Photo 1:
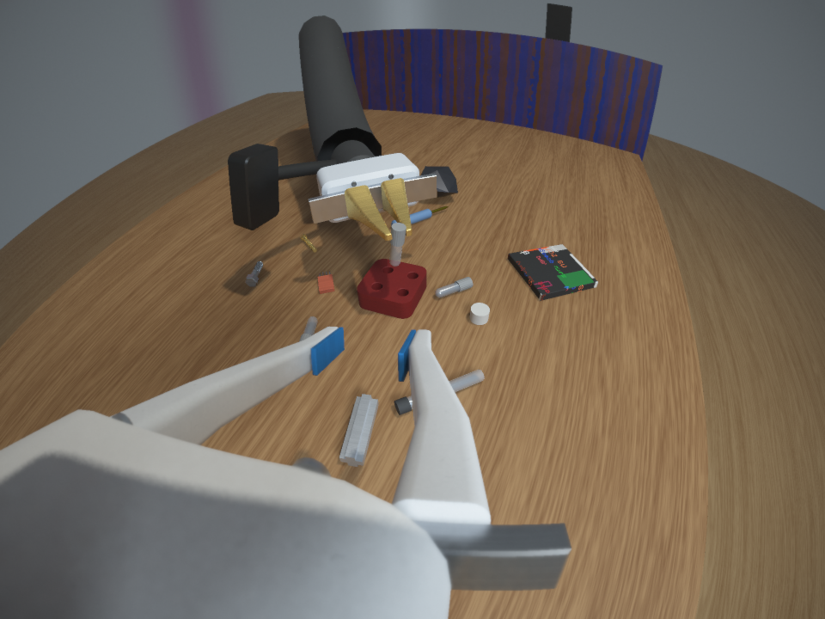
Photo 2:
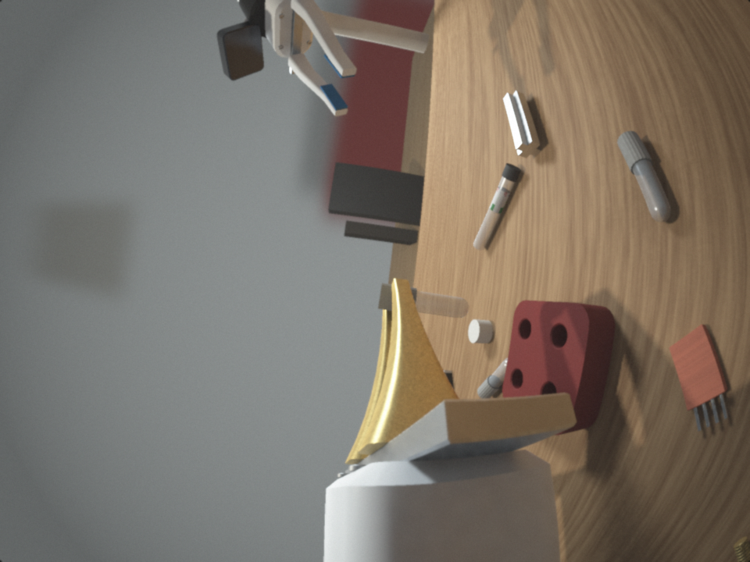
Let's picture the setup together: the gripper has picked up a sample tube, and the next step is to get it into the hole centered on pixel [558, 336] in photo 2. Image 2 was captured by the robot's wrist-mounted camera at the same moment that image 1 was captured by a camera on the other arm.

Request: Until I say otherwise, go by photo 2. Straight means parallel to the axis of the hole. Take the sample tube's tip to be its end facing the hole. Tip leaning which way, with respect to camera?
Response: Toward the camera.
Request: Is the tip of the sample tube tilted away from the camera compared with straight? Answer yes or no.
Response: no
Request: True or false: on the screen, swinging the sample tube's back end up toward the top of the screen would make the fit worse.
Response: True
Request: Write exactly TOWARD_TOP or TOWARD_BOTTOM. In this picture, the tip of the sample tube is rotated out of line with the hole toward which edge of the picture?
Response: TOWARD_BOTTOM
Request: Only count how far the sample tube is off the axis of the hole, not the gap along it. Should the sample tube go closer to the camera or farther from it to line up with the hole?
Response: Closer
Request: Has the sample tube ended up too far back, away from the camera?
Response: Yes
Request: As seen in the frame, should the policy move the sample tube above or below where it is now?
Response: Below
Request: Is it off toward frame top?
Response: Yes
